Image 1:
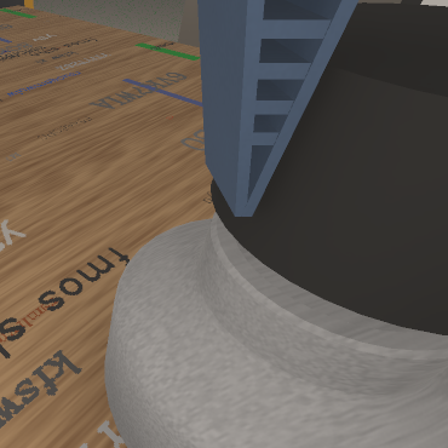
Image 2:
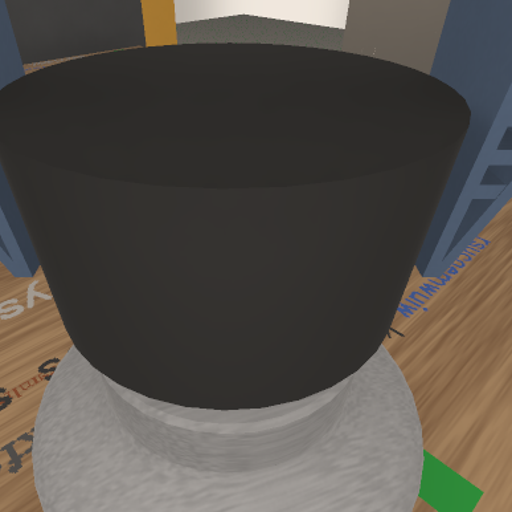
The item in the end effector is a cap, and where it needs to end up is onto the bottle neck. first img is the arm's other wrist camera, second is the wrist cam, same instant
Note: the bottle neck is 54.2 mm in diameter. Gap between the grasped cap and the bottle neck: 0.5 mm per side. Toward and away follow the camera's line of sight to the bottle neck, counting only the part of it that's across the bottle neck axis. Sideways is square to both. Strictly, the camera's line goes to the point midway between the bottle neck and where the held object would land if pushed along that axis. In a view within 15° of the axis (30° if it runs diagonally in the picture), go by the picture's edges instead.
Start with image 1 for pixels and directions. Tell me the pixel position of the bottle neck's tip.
(338, 248)
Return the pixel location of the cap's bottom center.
(361, 214)
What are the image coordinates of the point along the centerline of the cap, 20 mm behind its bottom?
(429, 119)
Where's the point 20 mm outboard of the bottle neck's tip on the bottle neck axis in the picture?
(394, 168)
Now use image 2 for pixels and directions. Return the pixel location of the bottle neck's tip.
(227, 311)
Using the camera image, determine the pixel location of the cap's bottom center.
(227, 274)
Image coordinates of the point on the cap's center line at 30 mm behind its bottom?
(227, 99)
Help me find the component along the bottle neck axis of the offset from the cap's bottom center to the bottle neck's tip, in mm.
9 mm
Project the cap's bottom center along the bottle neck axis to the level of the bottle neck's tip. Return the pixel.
(227, 311)
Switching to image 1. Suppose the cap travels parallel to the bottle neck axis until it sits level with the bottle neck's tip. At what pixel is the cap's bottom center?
(338, 247)
